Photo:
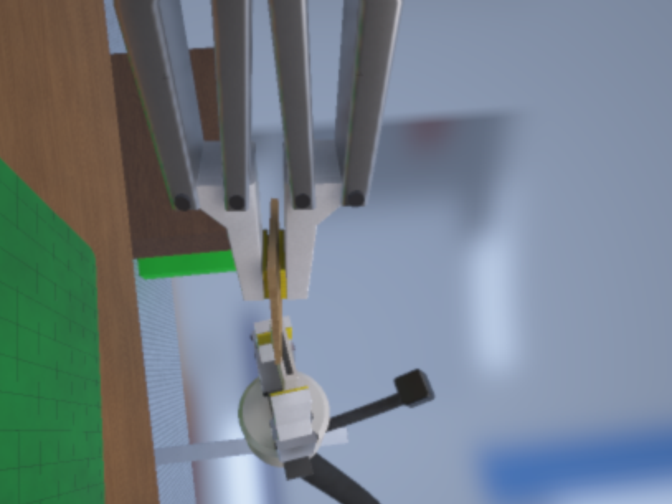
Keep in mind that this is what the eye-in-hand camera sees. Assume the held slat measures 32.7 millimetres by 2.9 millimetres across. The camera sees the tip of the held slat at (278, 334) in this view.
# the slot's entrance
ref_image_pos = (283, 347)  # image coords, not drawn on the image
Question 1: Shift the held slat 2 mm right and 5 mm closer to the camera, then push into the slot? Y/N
No. That move goes the wrong way. Swing the held slat's back end 5.8° closer to the camera, pivoting on its tip. Turn it 14.2° counterclockwise, as seen from its back end. Shift the held slat 2 mm right and 5 mm farther from the camera. Then slide it straight in.
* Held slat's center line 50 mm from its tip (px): (275, 266)
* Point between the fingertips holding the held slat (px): (275, 277)
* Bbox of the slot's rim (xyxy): [273, 319, 293, 375]
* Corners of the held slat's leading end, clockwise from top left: (276, 307), (282, 307), (281, 364), (274, 364)
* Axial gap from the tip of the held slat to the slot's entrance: 26 mm
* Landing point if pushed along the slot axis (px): (279, 354)
